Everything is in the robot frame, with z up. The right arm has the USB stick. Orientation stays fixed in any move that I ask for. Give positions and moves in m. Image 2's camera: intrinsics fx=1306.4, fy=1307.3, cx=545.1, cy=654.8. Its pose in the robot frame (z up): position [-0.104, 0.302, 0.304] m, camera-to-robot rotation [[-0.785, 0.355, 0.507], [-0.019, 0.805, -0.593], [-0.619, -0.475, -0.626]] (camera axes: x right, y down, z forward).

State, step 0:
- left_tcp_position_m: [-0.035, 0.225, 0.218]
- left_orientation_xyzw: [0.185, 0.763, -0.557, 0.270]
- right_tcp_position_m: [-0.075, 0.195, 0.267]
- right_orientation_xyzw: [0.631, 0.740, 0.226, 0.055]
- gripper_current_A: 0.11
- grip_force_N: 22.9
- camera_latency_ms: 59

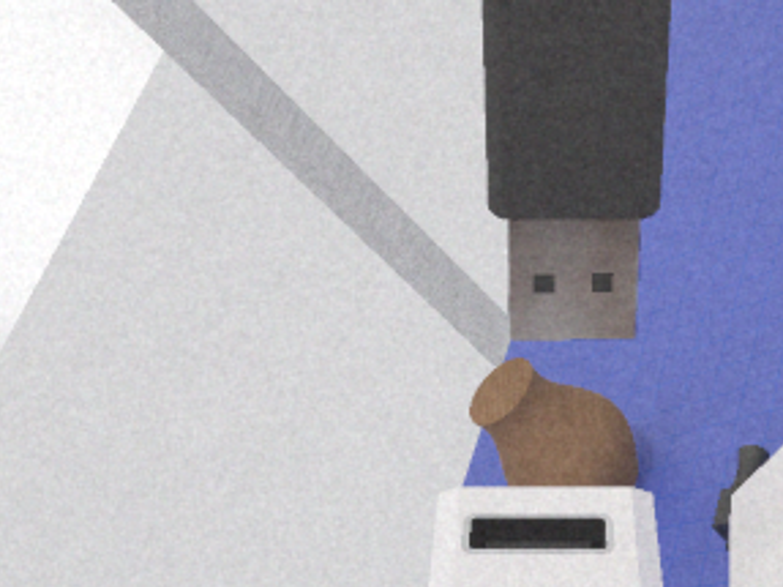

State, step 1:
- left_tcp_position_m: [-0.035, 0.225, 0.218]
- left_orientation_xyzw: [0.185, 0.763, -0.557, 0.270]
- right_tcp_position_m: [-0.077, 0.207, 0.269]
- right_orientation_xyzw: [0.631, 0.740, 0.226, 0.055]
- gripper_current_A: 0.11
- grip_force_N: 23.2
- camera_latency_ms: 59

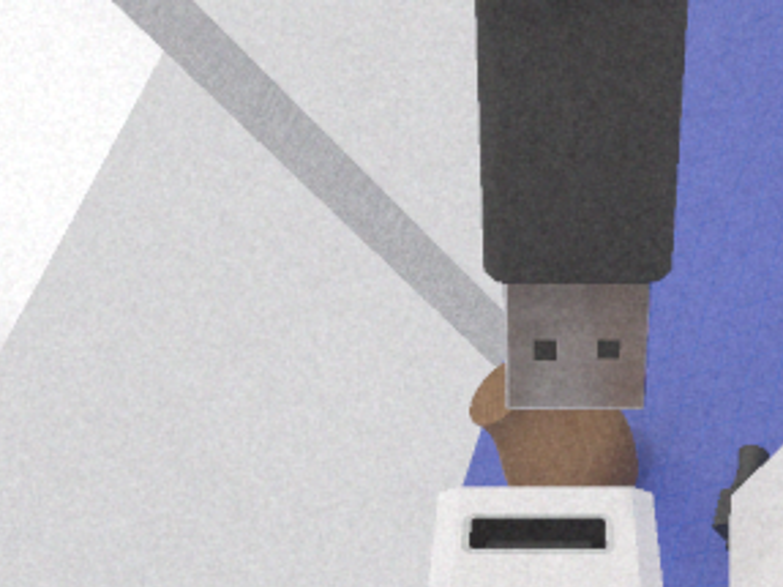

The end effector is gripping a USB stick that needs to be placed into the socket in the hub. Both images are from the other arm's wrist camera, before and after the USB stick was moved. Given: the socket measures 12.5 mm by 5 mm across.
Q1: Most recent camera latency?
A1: 59 ms
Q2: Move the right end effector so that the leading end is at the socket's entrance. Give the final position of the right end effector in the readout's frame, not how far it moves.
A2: [-0.068, 0.213, 0.262]
